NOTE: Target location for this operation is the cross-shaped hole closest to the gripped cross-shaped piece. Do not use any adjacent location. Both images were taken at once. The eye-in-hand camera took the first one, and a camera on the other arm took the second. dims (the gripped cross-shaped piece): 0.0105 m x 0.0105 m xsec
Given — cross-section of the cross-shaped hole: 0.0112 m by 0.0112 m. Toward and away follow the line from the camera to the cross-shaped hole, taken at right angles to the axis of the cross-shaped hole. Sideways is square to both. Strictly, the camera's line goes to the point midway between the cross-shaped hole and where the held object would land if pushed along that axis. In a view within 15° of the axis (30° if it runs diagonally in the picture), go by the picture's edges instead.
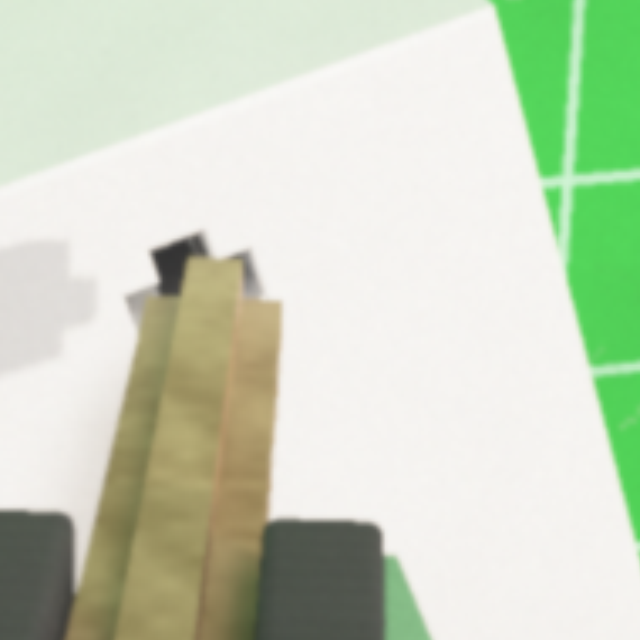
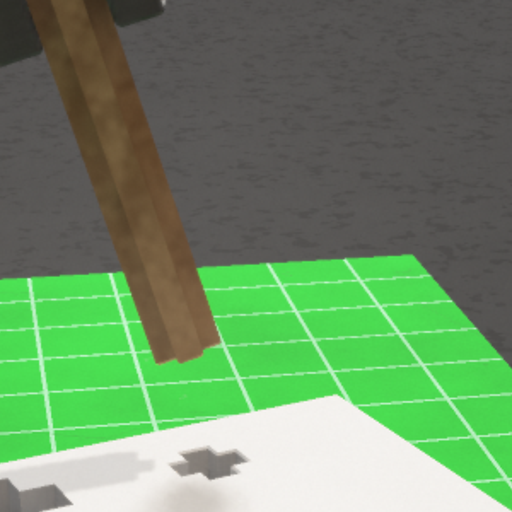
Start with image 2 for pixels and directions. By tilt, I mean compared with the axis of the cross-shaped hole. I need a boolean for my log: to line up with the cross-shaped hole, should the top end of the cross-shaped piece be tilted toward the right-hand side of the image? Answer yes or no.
yes
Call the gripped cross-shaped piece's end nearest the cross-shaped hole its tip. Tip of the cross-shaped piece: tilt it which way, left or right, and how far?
16° to the left
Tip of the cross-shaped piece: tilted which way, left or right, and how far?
16° to the right
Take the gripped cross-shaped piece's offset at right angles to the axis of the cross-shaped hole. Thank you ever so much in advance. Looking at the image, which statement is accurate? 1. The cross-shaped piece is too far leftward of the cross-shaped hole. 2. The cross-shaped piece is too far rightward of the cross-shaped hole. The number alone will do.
1
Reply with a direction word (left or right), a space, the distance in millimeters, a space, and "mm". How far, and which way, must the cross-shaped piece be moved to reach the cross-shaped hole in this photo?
right 2.6 mm
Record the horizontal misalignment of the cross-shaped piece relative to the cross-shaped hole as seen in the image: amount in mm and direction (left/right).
2.6 mm left
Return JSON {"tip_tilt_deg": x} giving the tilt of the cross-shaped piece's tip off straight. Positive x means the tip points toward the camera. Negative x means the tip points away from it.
{"tip_tilt_deg": 4}
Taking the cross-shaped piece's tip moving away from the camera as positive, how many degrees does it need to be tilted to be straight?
4°
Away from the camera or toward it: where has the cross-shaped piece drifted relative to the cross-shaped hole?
Away from it
